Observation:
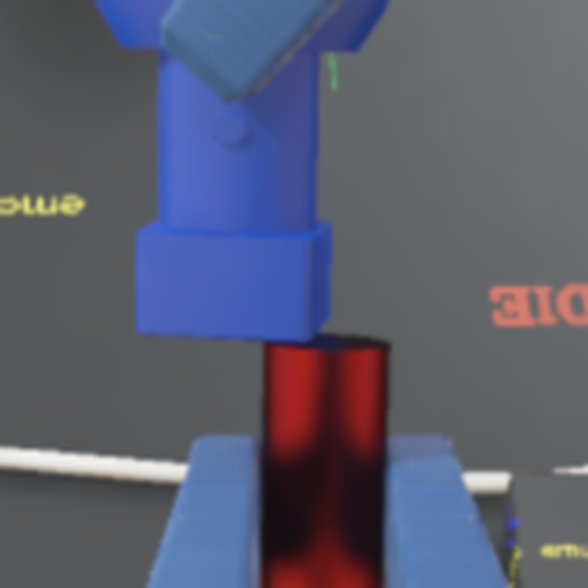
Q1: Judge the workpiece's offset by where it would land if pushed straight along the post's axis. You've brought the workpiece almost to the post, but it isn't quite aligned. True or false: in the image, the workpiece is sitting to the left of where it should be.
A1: True
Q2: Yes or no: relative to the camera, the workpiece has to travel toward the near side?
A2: Yes
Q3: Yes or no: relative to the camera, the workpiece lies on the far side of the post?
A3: Yes
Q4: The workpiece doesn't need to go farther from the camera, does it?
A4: No, it doesn't.
